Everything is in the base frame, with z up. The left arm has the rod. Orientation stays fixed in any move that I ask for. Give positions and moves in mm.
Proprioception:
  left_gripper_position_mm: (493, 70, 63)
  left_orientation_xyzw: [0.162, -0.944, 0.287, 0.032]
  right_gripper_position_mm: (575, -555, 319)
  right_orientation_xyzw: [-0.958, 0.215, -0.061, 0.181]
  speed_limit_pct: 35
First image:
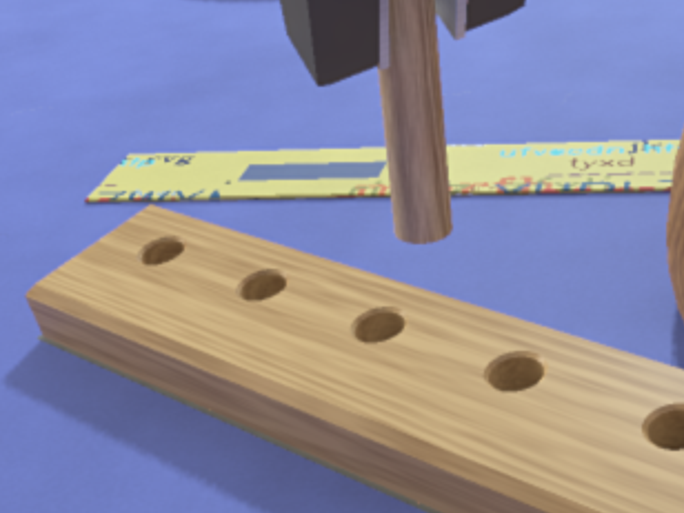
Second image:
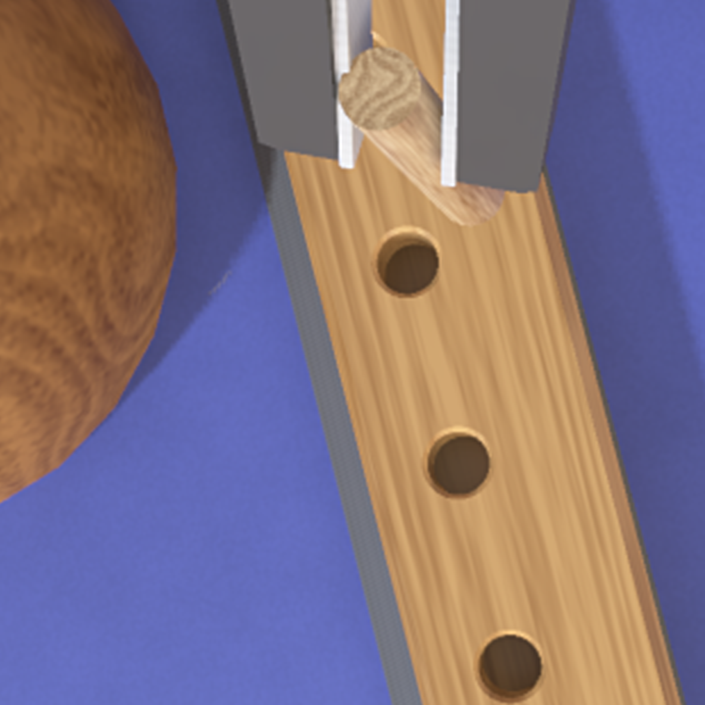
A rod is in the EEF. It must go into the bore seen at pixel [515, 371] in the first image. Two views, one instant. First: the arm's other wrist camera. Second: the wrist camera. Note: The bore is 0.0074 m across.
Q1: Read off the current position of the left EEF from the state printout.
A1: (493, 70, 63)
